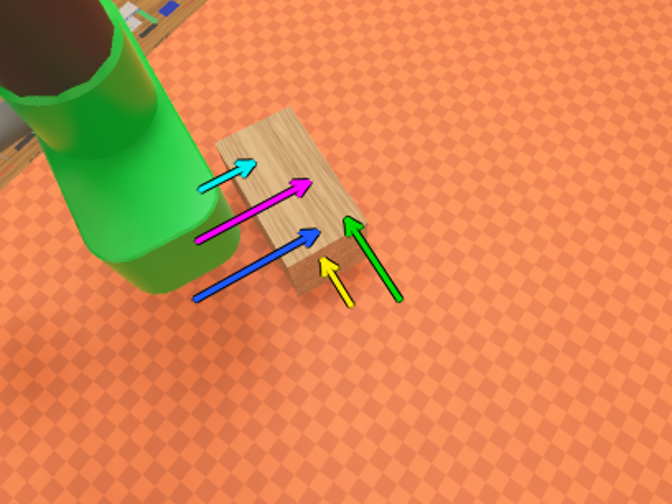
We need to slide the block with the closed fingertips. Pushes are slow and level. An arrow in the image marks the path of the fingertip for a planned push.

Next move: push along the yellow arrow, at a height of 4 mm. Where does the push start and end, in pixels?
From (350, 305) to (323, 260)

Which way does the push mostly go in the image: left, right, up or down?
up

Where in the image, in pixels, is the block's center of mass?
(294, 204)

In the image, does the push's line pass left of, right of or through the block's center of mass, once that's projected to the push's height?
Through it

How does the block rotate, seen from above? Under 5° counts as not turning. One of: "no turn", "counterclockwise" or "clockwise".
no turn
